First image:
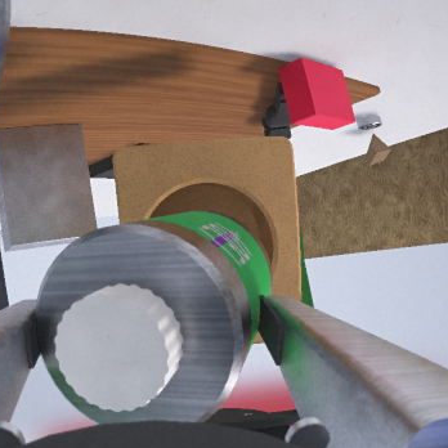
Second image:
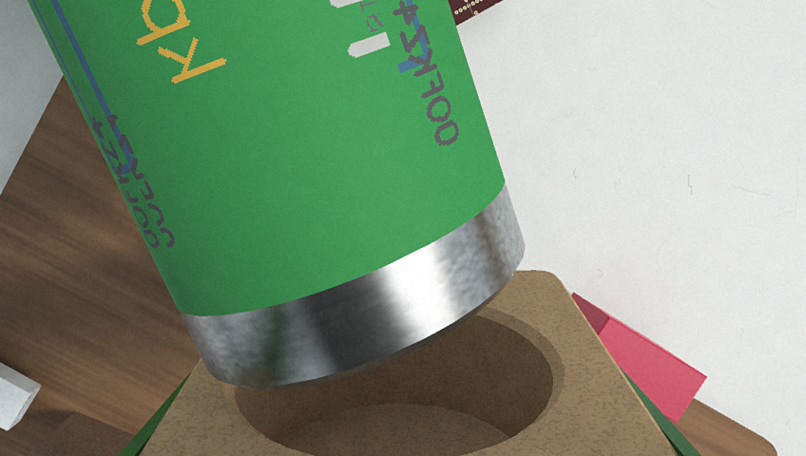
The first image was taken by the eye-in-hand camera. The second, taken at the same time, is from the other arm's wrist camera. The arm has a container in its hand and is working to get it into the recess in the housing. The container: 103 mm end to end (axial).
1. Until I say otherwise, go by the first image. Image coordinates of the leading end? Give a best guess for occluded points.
(205, 278)
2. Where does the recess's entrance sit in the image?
(208, 250)
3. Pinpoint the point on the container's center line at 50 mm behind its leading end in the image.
(173, 304)
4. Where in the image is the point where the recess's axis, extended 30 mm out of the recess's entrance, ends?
(217, 258)
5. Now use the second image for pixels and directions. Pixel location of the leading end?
(367, 298)
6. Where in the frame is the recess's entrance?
(393, 357)
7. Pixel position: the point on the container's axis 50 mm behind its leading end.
(258, 23)
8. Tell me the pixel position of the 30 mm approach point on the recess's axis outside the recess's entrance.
(390, 214)
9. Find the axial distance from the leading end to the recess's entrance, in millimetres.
17.1 mm
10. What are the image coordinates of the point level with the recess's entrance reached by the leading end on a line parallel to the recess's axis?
(370, 383)
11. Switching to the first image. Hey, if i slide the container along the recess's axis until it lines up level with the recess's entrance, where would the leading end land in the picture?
(201, 272)
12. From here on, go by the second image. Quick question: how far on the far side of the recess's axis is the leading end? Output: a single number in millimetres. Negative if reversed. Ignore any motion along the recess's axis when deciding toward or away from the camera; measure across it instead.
-9.8
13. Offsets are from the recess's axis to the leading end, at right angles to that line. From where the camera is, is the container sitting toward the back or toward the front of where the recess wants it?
front
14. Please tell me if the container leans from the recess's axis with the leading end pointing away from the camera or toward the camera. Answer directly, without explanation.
toward
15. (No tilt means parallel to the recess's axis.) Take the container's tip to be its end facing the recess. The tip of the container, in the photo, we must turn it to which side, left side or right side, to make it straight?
left
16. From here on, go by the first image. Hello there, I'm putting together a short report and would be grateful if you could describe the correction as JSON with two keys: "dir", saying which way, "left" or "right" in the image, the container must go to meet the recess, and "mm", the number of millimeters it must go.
{"dir": "right", "mm": 3.2}
